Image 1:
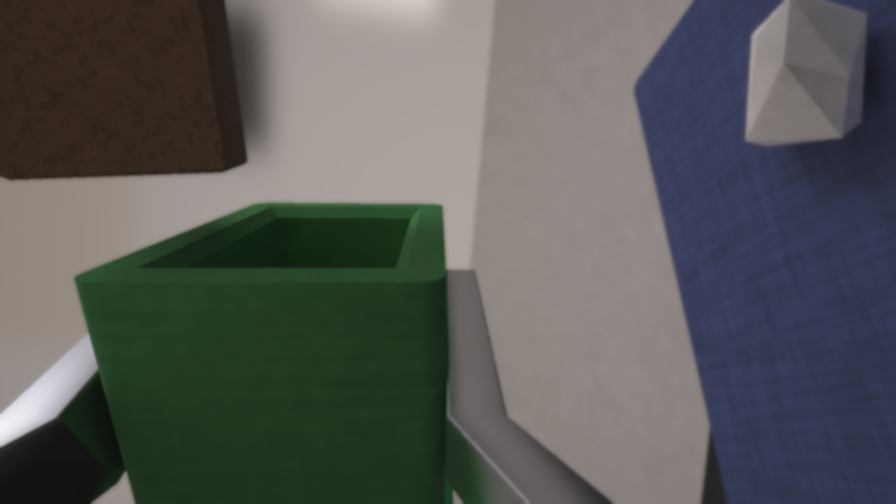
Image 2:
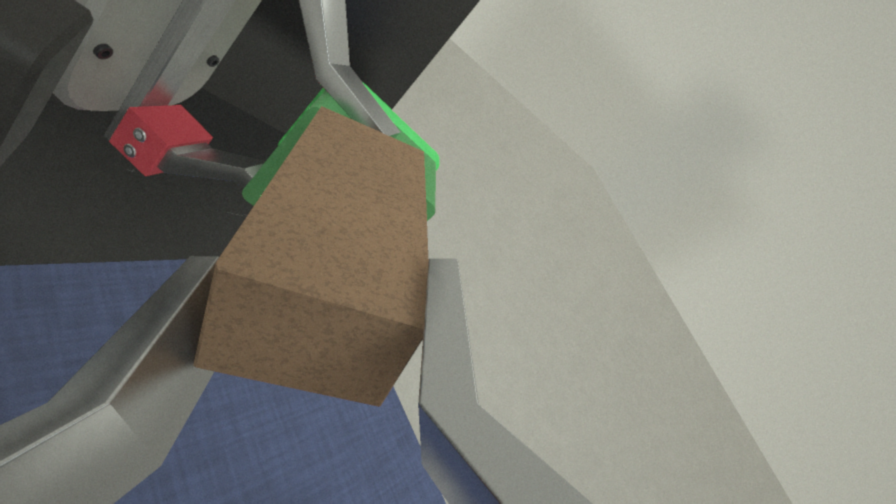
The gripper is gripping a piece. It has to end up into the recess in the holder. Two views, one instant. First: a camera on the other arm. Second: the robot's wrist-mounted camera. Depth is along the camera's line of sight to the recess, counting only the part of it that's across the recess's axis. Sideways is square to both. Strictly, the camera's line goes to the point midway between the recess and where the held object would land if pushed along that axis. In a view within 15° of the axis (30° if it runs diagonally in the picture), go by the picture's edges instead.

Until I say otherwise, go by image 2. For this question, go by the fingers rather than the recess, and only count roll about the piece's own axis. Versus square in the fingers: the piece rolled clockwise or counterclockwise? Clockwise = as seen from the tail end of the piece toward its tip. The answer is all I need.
clockwise
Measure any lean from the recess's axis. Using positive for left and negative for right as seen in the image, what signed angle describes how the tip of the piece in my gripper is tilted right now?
2°
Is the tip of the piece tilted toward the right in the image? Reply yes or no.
no
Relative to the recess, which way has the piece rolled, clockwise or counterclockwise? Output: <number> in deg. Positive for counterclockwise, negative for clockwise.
19
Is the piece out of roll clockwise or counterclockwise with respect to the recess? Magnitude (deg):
counterclockwise, 19°
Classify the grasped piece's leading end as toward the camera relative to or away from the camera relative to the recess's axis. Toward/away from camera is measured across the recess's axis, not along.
toward
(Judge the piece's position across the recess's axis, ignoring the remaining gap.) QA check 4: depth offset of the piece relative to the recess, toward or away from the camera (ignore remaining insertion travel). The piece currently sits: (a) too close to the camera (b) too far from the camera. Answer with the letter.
a
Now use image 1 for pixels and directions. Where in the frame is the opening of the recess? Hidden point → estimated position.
(320, 228)
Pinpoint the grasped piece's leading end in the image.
(159, 169)
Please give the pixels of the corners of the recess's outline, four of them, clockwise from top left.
(164, 262), (276, 208), (410, 209), (392, 262)
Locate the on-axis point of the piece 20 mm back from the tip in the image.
(129, 17)
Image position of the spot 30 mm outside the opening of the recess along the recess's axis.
(304, 31)
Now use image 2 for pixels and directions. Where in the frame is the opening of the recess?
(341, 203)
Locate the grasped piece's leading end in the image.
(362, 161)
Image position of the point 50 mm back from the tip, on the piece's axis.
(333, 267)
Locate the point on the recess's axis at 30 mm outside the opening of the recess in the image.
(319, 255)
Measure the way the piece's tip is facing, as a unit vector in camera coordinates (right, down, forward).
[-0.08, -0.57, 0.81]
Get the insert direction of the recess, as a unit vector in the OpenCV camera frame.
[-0.04, -0.57, 0.82]
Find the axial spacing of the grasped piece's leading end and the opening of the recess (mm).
10 mm
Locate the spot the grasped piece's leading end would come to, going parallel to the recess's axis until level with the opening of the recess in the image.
(367, 148)
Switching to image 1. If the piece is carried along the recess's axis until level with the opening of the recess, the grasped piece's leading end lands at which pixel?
(172, 236)
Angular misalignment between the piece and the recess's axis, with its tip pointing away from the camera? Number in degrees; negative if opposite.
-2
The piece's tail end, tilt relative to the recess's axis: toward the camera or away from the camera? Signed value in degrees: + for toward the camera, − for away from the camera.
-2
